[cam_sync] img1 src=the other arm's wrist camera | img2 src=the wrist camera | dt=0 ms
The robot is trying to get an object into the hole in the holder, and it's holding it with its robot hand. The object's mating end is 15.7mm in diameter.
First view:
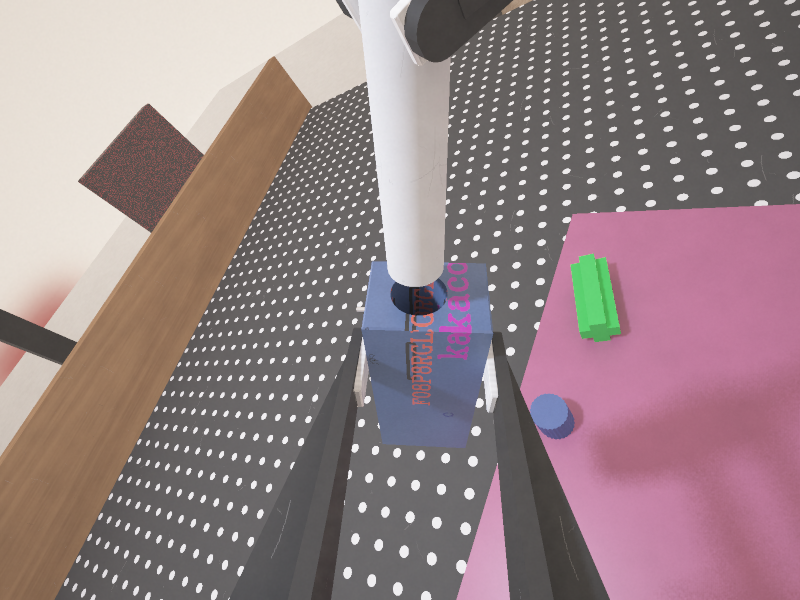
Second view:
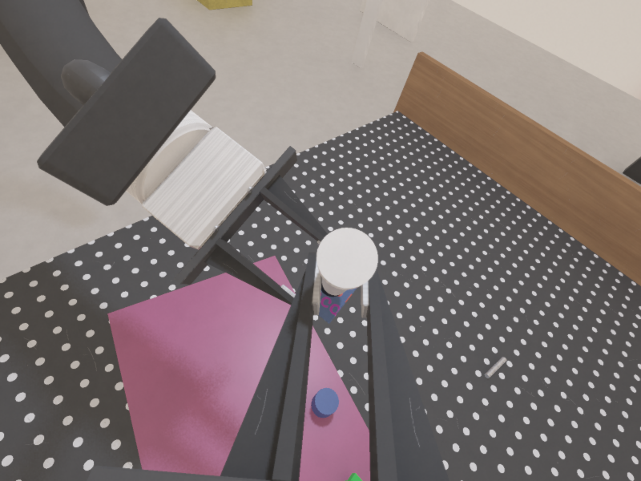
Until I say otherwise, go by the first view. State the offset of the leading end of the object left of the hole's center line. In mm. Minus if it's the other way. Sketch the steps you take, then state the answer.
Tip at (415, 269), hole at (418, 293)
Gap along the axis ≈ 8.7 mm
Pushed straight in, it lands at (415, 289)
Its miss has a component of 3.1 px left
Scale that way ≈ 3.36 px/mm
Offset = 3.1 / 3.36 = 0.9 mm
=> +0.9

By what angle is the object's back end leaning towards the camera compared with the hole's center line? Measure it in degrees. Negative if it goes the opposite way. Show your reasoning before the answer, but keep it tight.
Tip at (415, 269)
50 mm back along its center line: (408, 77)
If it were straight, that would be at (414, 80)
The difference has a component of 3.2 px farther from the camera
At about 2.16 px/mm, that's 3.2 / 2.16 = 1.5 mm
Its back end leans asin(1.5 / 50) = 2° that way, so its tip points closer to the camera
=> -2

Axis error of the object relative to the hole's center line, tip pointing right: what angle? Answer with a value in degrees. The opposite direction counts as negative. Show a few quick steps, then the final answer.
Tip at (415, 269)
50 mm back along its center line: (408, 77)
If it were straight, that would be at (414, 80)
The difference has a component of 5.8 px left
At about 5.32 px/mm, that's 5.8 / 5.32 = 1.1 mm
Its back end leans asin(1.1 / 50) = 1° that way, so its tip points right
=> +1

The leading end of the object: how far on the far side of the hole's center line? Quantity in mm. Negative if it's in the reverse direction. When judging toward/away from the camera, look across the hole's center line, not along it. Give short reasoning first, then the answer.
Tip at (415, 269), hole at (418, 293)
Gap along the axis ≈ 8.7 mm
Pushed straight in, it lands at (415, 289)
Its miss has a component of 3.5 px farther from the camera
Scale that way ≈ 2.52 px/mm
Offset = 3.5 / 2.52 = 1.4 mm
=> +1.4
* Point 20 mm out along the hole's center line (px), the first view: (418, 242)
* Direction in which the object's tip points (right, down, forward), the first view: [0.06, 0.67, 0.74]
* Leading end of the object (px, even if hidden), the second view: (335, 281)
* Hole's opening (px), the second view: (332, 282)
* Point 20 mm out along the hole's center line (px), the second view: (332, 280)
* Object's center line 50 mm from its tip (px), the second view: (339, 272)
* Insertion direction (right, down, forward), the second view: [0.04, 0.21, 0.98]
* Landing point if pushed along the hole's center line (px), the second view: (335, 283)
